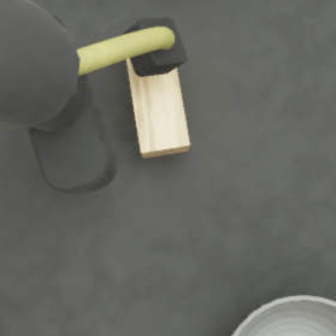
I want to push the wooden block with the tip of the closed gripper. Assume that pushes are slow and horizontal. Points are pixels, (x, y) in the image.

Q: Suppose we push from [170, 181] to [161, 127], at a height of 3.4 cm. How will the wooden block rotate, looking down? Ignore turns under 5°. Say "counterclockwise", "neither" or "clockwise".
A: neither
